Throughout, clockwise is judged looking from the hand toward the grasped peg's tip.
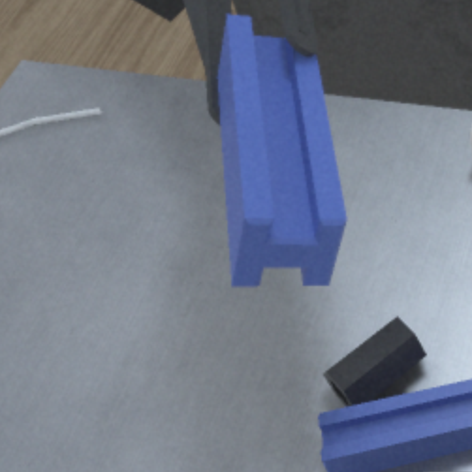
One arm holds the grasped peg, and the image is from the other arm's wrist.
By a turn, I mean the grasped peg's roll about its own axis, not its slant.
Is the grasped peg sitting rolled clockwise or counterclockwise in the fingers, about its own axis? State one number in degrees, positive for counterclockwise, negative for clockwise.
-31
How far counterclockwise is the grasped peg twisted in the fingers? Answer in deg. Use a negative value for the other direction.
-31
